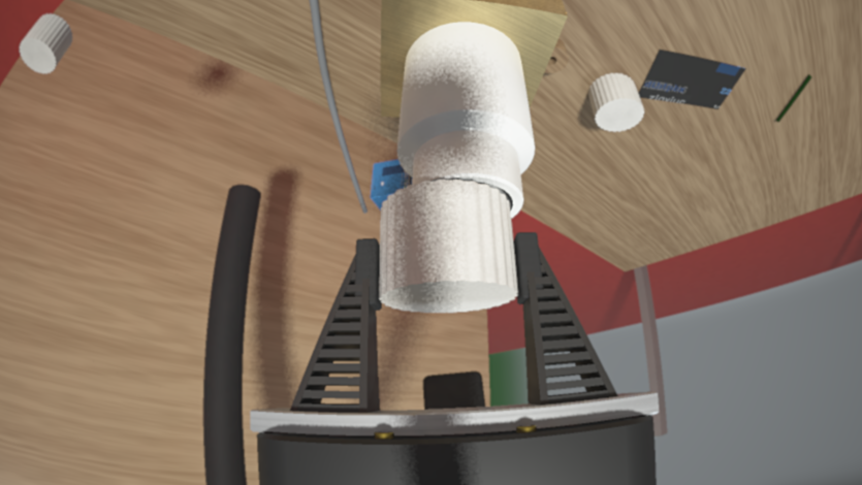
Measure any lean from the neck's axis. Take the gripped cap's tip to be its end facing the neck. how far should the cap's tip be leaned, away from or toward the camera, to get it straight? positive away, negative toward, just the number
+4°
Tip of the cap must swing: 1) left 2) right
2
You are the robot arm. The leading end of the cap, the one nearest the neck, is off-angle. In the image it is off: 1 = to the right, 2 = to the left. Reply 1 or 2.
2
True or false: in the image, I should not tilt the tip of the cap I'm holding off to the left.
True
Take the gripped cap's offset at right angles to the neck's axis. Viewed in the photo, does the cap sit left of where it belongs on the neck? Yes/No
Yes
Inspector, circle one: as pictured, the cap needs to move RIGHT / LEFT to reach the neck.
Right
